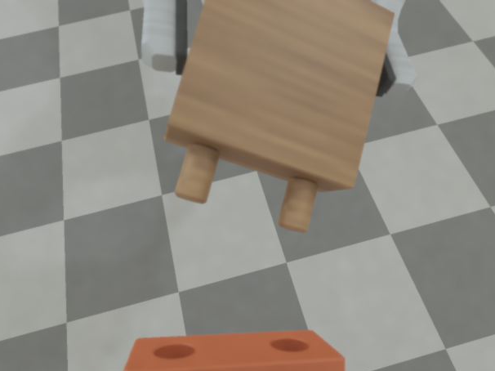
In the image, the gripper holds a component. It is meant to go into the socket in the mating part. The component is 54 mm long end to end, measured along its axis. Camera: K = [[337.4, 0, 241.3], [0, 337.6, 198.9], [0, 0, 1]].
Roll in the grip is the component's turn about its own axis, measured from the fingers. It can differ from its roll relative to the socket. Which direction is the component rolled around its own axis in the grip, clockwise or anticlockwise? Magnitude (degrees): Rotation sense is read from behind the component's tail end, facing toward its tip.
Anticlockwise, 2.5°
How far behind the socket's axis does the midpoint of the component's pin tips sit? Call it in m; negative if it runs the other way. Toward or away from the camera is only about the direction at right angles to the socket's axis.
+0.0024
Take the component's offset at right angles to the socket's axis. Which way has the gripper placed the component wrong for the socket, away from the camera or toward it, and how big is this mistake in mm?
Away from the camera, 2.4 mm.
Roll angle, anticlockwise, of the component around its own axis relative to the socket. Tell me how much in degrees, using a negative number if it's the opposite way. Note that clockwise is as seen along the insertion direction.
+5.9
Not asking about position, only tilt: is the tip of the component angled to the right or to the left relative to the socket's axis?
Left
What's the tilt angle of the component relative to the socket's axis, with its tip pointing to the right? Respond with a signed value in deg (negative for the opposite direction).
-14.5
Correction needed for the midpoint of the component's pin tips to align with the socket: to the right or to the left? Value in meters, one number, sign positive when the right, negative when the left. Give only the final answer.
-0.0015
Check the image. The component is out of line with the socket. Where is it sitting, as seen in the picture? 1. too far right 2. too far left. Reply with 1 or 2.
1
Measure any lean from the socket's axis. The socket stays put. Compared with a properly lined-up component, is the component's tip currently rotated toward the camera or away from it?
The tip is rotated 2.6° toward the camera.
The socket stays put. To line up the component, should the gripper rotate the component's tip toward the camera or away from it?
Rotate the tip 2.6° away from the camera.
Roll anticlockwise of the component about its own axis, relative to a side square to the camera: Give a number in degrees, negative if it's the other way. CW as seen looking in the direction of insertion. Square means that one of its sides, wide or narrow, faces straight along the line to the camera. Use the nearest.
+15.4
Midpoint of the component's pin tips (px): [242, 215]
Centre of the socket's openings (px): [233, 346]
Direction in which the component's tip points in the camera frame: [-0.26, 0.96, -0.11]
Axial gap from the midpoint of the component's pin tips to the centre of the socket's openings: 0.0267 m
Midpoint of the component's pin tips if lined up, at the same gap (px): [235, 215]
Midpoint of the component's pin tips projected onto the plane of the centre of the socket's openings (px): [241, 342]
